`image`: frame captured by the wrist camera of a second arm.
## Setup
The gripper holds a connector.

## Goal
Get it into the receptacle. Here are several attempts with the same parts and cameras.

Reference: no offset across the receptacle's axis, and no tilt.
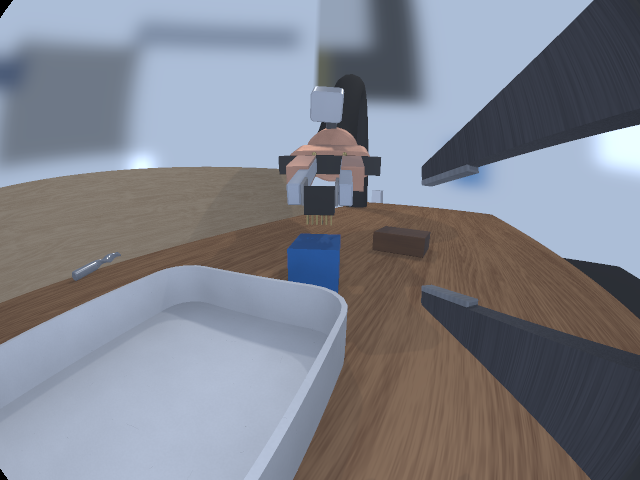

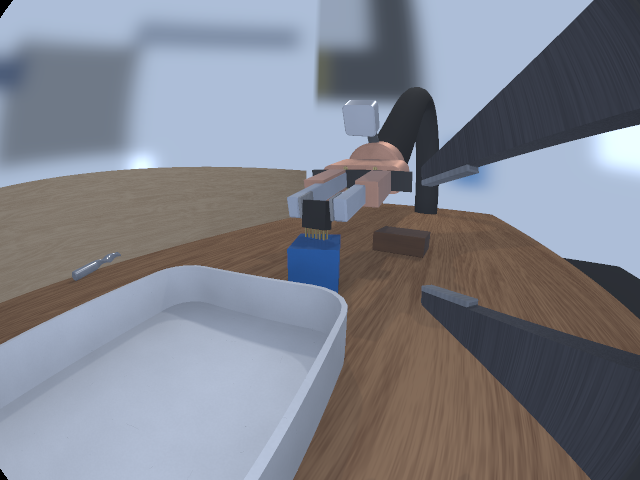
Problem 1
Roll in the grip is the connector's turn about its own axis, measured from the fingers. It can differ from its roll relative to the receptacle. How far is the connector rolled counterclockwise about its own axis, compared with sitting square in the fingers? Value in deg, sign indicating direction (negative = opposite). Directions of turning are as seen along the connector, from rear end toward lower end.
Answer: -12.6

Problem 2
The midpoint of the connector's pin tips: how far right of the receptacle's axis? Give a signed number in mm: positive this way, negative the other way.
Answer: -2.4
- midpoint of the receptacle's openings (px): (319, 238)
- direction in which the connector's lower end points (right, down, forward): [-0.04, 0.98, 0.20]

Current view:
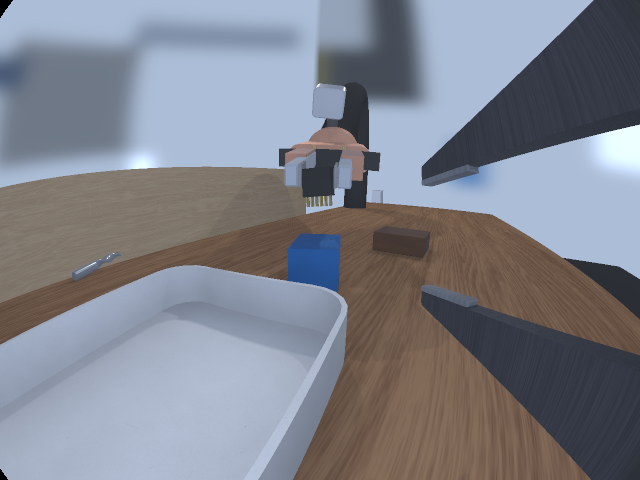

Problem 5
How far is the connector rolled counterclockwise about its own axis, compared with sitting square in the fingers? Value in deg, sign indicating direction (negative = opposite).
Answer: -13.5

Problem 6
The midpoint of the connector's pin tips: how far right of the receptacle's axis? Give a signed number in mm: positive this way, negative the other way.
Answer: -0.1
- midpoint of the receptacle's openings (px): (319, 238)
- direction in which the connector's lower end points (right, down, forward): [0.06, 0.98, 0.18]

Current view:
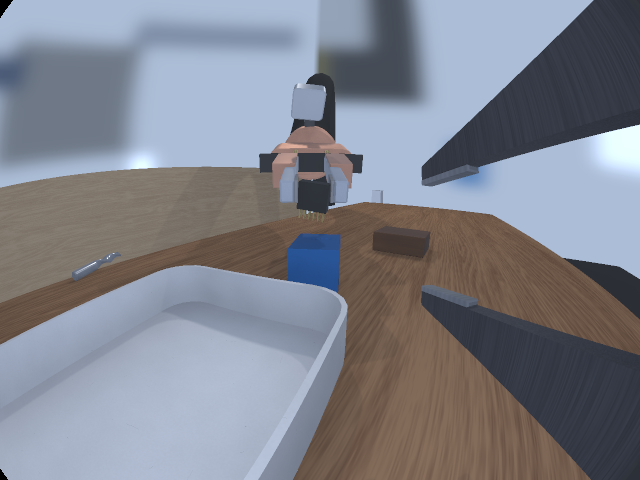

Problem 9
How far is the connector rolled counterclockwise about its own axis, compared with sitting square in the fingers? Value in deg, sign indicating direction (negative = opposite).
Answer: -16.5

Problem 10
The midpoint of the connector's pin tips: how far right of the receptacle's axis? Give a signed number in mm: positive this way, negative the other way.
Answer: -6.0
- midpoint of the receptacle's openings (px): (319, 238)
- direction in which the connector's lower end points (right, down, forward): [-0.12, 0.88, 0.45]

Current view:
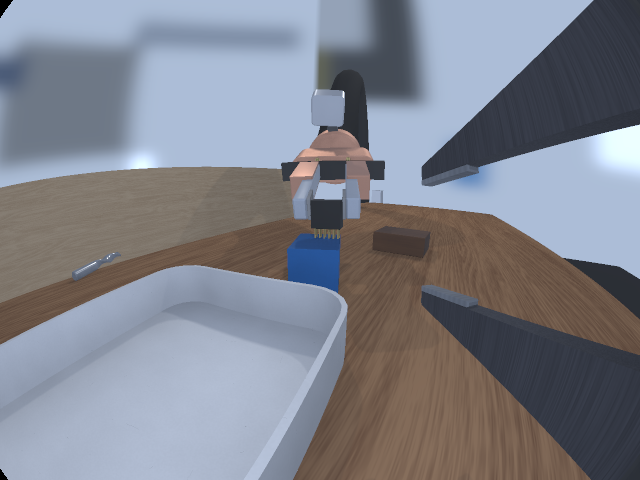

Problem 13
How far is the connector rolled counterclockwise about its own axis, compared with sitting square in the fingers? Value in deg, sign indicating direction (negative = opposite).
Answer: -12.1

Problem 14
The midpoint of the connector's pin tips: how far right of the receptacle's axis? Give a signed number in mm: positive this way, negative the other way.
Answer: 5.9
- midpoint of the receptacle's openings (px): (319, 238)
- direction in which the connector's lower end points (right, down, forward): [0.02, 0.96, 0.28]

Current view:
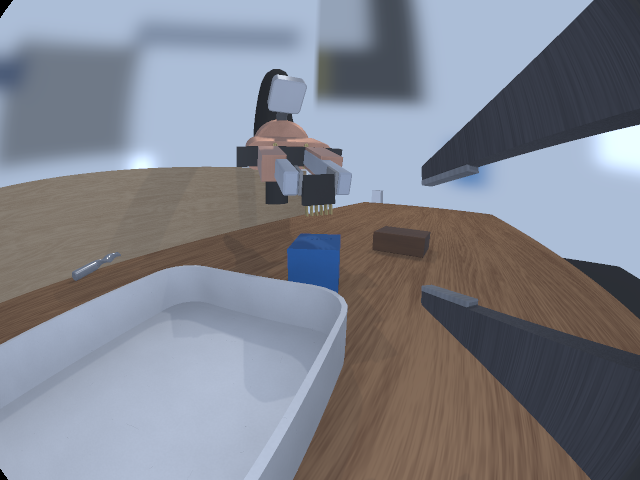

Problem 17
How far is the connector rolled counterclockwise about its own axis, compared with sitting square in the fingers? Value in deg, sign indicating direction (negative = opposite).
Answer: 0.0

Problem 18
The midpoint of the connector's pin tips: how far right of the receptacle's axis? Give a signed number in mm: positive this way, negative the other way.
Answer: -0.3
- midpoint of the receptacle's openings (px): (319, 238)
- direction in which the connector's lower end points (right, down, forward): [0.04, 0.97, 0.24]

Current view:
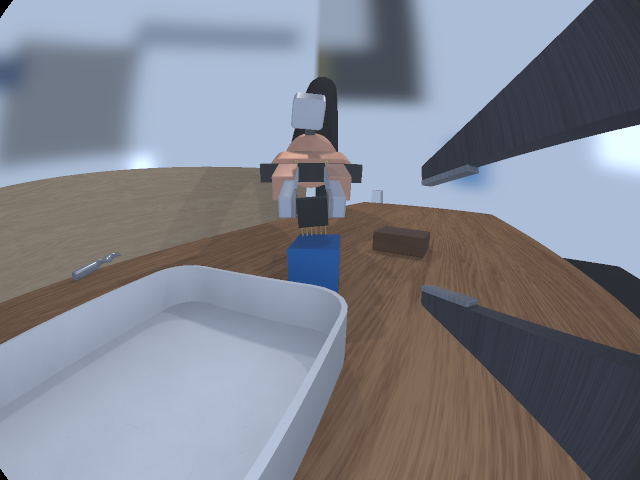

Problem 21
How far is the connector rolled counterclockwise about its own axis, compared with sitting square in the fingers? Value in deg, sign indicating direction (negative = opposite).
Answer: 1.3

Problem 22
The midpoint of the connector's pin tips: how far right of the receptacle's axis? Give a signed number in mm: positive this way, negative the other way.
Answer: -3.9
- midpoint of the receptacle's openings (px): (319, 238)
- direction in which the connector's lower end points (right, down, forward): [0.05, 0.91, 0.41]

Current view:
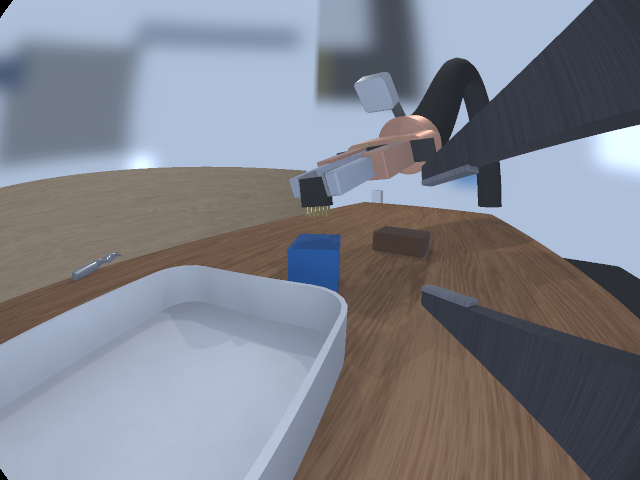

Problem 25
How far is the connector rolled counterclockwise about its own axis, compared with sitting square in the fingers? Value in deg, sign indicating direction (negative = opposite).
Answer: 11.9

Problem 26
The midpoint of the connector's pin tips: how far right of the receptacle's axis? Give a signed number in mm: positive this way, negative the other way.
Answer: -1.0
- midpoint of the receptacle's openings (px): (319, 238)
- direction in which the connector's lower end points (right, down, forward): [0.09, 0.97, 0.21]
